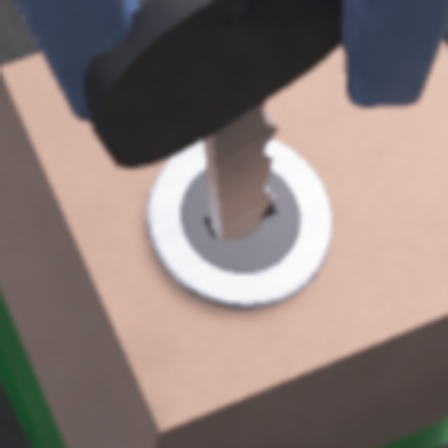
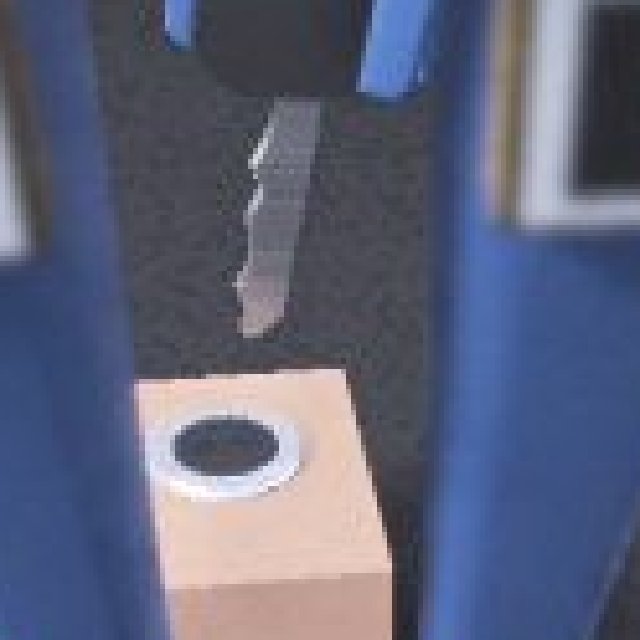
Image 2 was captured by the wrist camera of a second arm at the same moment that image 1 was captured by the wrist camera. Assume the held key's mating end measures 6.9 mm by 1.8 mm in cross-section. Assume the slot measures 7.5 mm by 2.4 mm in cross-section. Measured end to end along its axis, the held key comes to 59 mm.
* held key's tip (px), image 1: x=247, y=225
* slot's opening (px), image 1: x=240, y=216
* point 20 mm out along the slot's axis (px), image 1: x=269, y=136
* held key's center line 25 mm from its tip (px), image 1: x=241, y=132
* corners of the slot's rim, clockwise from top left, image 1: x=203, y=218, x=268, y=193, x=278, y=213, x=212, y=239
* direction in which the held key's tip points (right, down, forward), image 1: [0.05, 0.48, 0.88]
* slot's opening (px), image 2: x=225, y=446
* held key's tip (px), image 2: x=249, y=331
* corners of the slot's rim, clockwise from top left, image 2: x=193, y=442, x=255, y=438, x=257, y=449, x=195, y=454
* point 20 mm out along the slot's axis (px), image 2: x=221, y=307
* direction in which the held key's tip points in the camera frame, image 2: [-0.14, 0.77, 0.63]
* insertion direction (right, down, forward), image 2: [0.03, 0.77, 0.63]
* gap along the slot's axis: 13.0 mm
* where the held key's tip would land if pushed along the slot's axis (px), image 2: x=251, y=419
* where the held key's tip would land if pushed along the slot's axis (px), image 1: x=229, y=273

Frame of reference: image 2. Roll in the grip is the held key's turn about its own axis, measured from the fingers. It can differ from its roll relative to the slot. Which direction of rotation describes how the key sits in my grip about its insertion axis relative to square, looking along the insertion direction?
Counterclockwise

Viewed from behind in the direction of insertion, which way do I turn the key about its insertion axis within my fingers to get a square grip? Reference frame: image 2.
Clockwise

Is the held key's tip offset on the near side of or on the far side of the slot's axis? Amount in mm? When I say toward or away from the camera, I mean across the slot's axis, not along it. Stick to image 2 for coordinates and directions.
5.5 mm to the far side

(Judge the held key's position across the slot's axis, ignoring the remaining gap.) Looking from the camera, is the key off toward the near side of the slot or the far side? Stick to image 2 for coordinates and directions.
Far side

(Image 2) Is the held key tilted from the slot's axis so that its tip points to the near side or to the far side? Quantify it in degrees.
0°

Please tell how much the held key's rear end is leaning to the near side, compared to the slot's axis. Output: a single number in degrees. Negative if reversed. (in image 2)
0

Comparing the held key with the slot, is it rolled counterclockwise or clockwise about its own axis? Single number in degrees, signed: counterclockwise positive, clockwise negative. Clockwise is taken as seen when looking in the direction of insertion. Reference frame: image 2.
9
